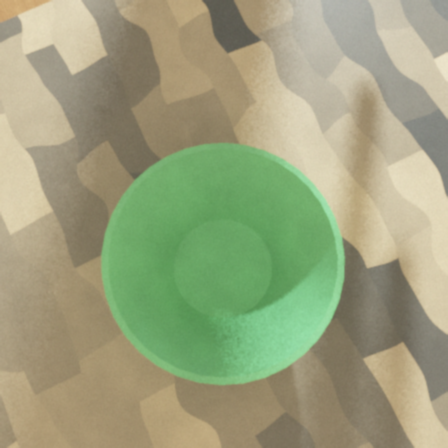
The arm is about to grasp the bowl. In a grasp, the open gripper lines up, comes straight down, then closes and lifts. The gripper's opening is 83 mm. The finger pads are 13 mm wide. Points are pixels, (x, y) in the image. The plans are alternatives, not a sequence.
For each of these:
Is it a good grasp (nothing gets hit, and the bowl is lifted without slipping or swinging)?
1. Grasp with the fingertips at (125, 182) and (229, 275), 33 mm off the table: No
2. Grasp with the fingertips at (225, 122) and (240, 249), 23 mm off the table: No
